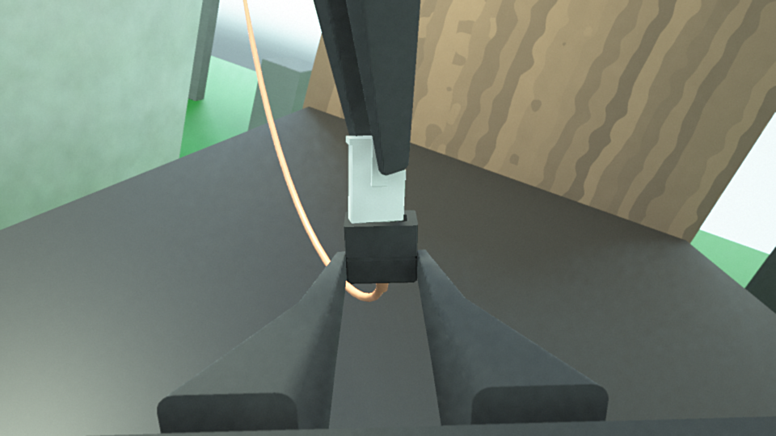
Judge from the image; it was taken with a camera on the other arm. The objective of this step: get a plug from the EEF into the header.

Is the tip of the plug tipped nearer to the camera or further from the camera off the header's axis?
nearer

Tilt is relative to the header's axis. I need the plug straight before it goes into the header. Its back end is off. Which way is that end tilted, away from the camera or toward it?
Away from the camera.

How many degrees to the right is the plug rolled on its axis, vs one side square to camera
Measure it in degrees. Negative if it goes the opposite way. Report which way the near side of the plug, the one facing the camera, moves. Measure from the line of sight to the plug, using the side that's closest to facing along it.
14.2

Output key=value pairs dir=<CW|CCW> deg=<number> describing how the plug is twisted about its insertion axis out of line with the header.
dir=CCW deg=13.8

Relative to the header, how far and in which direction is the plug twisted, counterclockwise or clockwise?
It's twisted 13.8° counterclockwise.

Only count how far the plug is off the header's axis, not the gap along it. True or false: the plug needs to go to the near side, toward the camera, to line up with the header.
False

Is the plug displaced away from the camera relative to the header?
No

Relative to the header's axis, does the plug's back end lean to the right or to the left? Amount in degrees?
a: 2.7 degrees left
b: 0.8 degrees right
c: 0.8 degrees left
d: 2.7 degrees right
d

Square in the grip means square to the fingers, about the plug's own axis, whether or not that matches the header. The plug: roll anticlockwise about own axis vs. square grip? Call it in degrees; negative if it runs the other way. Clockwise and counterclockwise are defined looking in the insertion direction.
-21.0

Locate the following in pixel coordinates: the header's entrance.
(380, 218)

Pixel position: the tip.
(375, 219)

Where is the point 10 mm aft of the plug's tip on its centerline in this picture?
(376, 191)

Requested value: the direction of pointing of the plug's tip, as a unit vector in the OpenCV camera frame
[-0.03, 0.94, 0.33]

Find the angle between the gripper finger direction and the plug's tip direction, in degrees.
8.7

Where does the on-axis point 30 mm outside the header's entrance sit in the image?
(379, 134)

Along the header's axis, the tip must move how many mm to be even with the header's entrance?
3 mm

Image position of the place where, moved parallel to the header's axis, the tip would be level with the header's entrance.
(376, 226)
